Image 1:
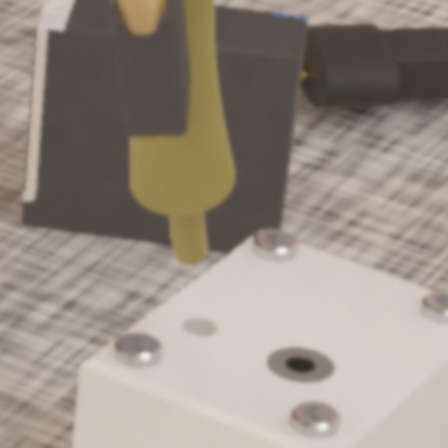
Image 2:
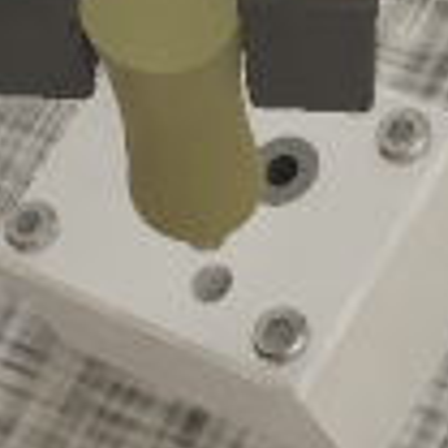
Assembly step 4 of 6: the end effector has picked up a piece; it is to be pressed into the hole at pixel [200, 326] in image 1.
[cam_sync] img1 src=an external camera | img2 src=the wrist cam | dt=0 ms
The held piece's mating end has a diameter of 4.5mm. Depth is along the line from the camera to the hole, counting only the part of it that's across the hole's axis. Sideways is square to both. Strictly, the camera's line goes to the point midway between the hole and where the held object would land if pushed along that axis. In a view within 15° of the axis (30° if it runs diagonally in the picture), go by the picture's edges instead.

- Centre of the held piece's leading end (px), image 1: (190,253)
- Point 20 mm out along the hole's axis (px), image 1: (214,197)
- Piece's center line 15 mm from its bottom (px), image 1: (182,174)
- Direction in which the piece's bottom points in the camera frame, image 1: [0.12, 0.64, 0.76]
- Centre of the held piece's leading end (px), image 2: (206,233)
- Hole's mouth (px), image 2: (211,283)
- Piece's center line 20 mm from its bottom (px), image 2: (191,155)
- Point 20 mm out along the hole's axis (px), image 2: (138,191)
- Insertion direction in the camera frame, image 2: [0.29, 0.38, 0.88]
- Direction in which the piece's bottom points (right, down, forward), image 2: [-0.03, 0.24, 0.97]
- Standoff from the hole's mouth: 14 mm
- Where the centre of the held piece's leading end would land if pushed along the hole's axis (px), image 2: (255,297)
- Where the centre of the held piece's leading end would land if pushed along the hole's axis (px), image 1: (180,345)
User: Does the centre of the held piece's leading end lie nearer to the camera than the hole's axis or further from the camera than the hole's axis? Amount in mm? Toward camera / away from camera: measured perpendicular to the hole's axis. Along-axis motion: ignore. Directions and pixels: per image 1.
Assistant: Nearer, 6 mm
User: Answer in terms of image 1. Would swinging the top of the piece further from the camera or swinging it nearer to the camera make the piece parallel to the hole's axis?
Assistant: Further
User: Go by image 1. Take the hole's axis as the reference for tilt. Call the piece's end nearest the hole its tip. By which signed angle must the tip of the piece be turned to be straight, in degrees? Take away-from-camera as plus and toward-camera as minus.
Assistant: -19°
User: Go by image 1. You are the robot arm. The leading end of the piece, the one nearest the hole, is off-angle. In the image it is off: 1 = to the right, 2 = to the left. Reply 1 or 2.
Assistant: 1
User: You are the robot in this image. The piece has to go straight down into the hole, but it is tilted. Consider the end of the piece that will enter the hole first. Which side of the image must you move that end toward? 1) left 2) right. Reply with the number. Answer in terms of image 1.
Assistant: 1
